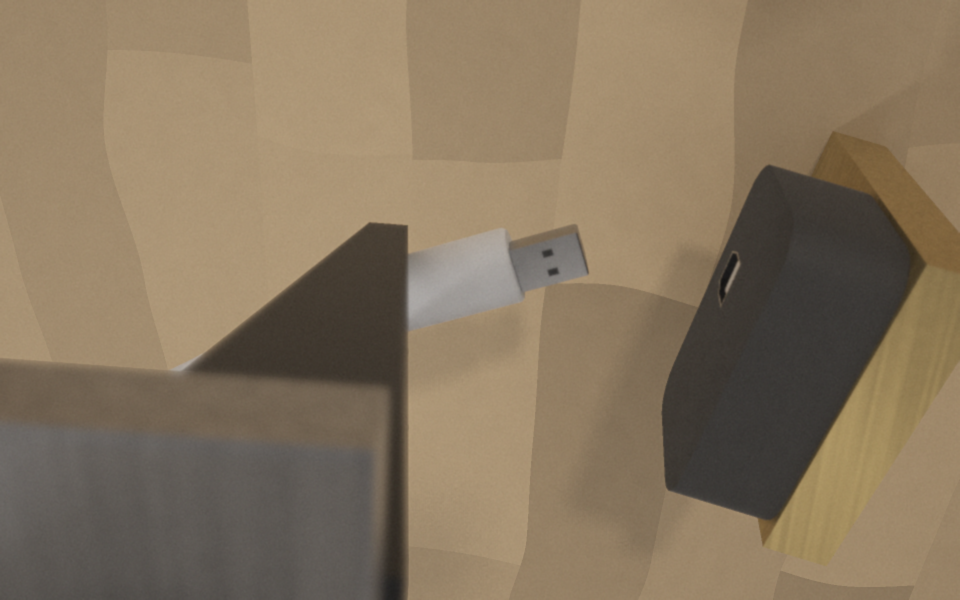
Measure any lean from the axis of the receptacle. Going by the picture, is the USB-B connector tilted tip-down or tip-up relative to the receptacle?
tip-up

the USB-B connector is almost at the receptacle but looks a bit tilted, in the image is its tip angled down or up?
its tip is angled up.

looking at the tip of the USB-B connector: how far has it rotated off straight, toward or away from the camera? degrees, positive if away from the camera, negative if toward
-7°

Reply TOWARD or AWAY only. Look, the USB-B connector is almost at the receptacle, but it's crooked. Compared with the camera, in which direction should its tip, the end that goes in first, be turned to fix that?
AWAY

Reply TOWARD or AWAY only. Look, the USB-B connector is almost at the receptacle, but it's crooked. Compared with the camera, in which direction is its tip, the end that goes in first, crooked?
TOWARD

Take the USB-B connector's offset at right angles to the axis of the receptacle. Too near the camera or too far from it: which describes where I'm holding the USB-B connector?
Too near the camera.

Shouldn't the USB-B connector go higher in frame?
Yes

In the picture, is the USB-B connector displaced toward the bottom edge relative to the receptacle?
Yes
